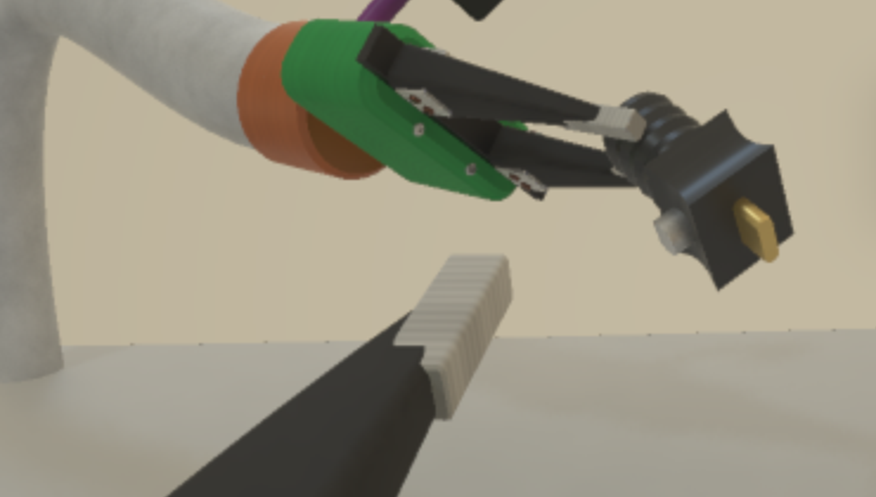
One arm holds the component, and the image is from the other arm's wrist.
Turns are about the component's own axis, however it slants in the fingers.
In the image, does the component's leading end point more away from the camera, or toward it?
Toward

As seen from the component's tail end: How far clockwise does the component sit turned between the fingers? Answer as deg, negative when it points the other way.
-19

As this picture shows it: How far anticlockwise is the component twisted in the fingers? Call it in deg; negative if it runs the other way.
-19

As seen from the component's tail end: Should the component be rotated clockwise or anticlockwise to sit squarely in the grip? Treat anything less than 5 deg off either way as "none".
Clockwise

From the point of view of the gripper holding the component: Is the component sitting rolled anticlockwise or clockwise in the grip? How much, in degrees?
19 deg anticlockwise
